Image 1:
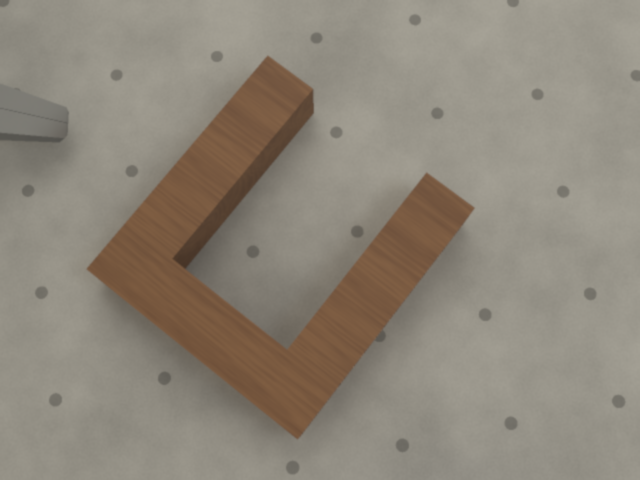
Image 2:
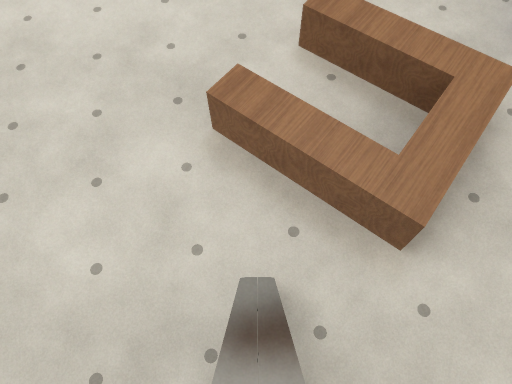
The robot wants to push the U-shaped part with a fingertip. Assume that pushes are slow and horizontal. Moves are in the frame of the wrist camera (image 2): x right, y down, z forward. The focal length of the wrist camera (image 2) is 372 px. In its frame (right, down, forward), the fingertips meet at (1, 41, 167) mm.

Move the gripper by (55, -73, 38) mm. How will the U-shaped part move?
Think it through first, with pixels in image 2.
The push goes from (257, 282) to (356, 133).
In image 2, it goes mostly up.
The center of mass is at (374, 109). Projected to the push's height, it's at (372, 113).
The push's line passes through the center of mass.
Pushing up, through the center of mass, slides it with almost no turn.
Answer: It slides along with almost no turn.

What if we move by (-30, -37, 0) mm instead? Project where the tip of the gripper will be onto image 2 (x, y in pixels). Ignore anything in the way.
(189, 199)

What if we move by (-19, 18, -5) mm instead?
(213, 327)
